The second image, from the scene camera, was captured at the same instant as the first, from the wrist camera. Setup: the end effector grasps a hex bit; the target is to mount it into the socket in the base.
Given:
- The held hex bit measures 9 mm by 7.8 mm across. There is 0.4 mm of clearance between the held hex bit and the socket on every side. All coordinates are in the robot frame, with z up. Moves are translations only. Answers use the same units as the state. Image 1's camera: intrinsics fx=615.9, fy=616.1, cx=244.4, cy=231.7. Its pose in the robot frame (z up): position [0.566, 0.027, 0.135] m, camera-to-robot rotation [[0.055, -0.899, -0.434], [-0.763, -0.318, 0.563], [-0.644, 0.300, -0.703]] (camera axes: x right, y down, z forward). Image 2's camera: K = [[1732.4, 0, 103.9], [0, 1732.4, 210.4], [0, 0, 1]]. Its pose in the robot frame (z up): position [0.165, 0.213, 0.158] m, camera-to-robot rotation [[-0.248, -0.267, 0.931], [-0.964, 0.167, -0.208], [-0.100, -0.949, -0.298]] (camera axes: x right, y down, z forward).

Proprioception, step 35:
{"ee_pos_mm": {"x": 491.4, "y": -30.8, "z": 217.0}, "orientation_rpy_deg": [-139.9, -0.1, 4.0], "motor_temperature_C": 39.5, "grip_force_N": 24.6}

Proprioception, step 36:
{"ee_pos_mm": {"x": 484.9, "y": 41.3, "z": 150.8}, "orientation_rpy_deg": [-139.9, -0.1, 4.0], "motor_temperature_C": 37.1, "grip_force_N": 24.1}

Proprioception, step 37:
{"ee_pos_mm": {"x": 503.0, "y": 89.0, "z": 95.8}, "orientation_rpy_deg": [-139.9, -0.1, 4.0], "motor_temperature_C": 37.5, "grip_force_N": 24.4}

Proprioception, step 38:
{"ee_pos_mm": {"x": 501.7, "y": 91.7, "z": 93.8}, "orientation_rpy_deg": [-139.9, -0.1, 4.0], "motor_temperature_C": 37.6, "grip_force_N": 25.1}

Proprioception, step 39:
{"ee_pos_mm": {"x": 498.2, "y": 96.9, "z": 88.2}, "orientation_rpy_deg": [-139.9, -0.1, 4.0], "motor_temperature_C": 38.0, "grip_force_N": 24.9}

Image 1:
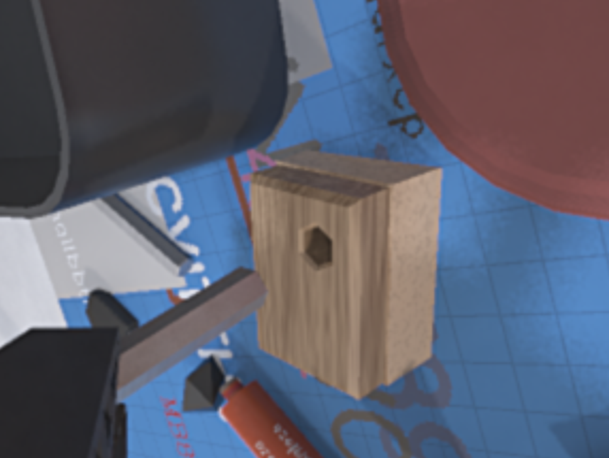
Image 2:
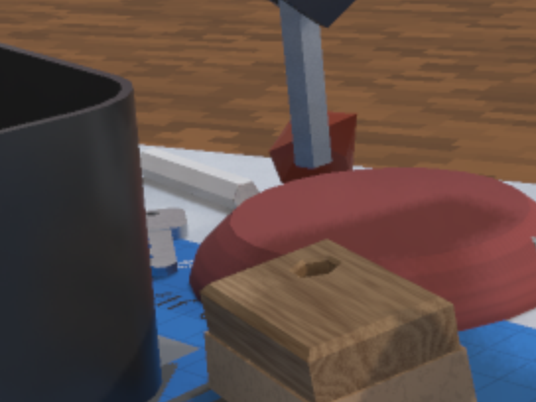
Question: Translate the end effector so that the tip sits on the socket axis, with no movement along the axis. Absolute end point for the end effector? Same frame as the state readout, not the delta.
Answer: {"x": 497.2, "y": 101.2, "z": 87.6}
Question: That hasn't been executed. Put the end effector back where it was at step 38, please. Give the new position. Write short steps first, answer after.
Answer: Now at {"x": 498.2, "y": 96.9, "z": 88.2}
Move by {"x": 3.5, "y": -5.2, "z": 5.6}
x: 498.2 + 3.5 = 501.7
y: 96.9 - 5.2 = 91.7
z: 88.2 + 5.6 = 93.8
Answer: {"x": 501.7, "y": 91.7, "z": 93.8}
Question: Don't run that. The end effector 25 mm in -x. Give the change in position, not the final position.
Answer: {"x": -25.0, "y": 0.0, "z": 0.0}
